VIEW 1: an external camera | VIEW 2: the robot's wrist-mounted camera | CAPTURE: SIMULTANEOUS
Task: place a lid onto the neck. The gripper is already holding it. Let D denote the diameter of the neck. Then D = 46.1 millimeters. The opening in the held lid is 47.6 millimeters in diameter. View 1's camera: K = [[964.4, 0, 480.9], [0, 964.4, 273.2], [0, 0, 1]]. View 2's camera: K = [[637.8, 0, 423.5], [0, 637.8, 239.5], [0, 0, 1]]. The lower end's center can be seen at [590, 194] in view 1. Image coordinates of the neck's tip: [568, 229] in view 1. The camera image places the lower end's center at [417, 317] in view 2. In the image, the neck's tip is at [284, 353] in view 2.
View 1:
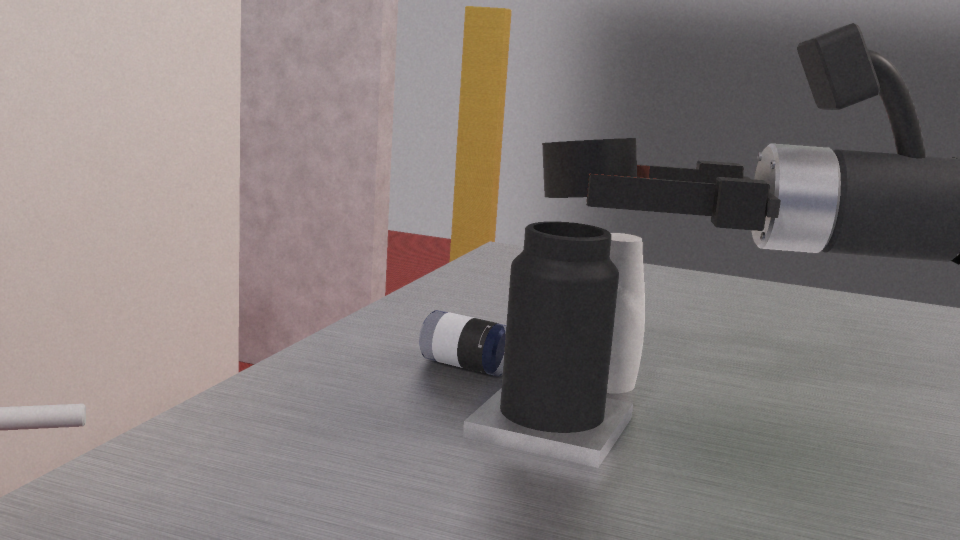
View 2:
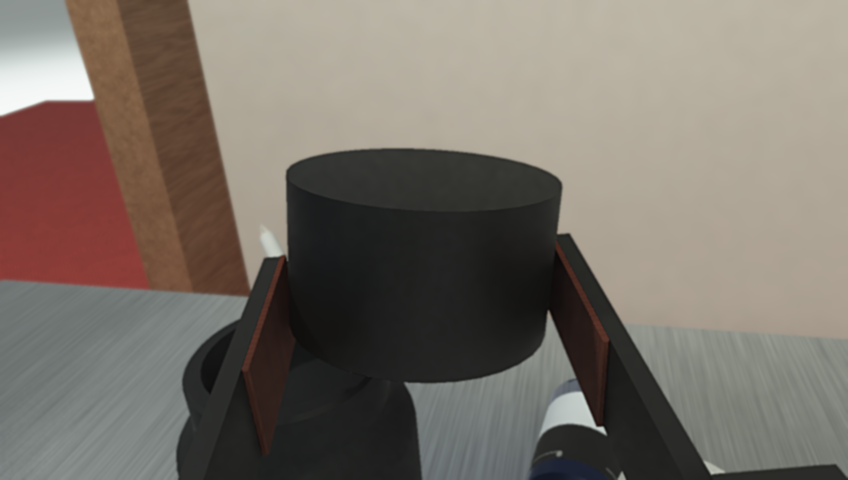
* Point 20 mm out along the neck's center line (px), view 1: [571, 192]
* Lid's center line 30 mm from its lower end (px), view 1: [588, 140]
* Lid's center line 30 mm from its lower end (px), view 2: [424, 174]
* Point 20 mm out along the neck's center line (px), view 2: [269, 279]
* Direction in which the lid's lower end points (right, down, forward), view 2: [-0.05, 0.95, 0.32]
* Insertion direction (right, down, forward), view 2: [0.07, 0.90, 0.44]
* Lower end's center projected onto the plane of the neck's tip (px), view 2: [422, 374]
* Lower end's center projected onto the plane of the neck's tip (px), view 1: [588, 220]
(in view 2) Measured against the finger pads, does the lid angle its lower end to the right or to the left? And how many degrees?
Left, 7°
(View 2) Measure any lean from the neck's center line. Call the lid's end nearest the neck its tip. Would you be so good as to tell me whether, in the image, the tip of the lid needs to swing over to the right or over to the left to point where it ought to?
It needs to swing 8° over to the right.
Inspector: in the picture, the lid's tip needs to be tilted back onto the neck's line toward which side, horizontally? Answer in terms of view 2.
Right
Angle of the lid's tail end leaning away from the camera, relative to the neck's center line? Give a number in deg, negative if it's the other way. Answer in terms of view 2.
6
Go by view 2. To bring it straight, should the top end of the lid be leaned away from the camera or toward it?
Lean it 6 degrees toward the camera.
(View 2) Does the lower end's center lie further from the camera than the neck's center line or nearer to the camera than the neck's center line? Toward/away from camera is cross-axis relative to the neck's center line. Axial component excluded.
Nearer
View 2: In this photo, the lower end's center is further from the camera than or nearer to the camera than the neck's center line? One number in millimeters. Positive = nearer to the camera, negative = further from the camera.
16.1
